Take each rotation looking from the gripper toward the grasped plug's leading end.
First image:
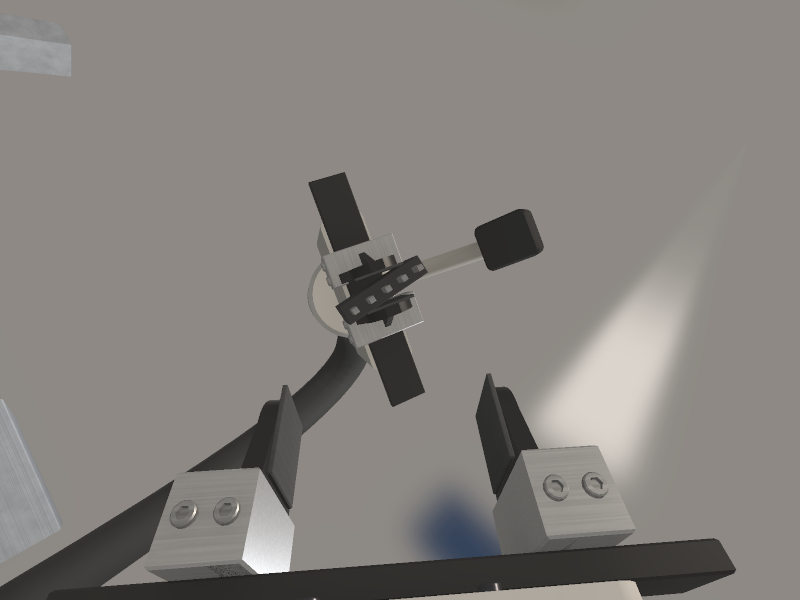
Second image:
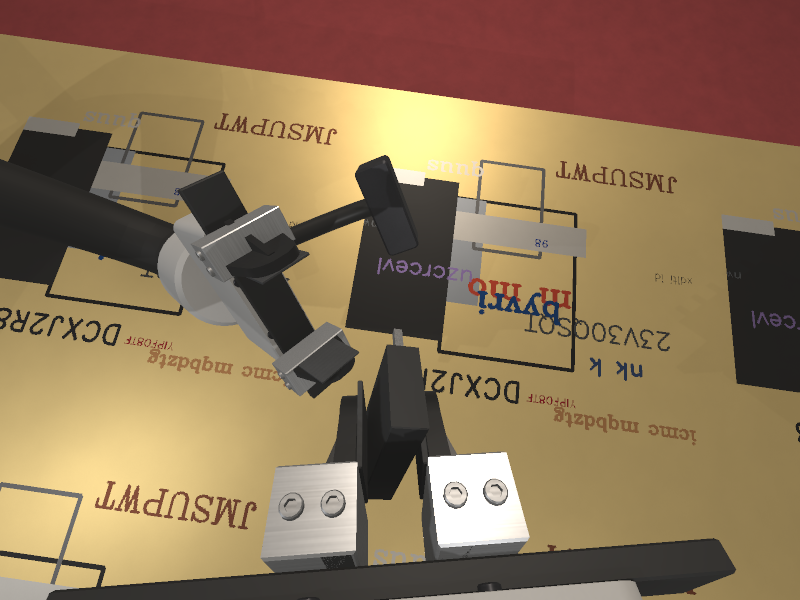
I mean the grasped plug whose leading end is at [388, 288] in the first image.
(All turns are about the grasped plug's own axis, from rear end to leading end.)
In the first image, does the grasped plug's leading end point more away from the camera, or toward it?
Toward

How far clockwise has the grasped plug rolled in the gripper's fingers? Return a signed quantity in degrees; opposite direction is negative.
13.2
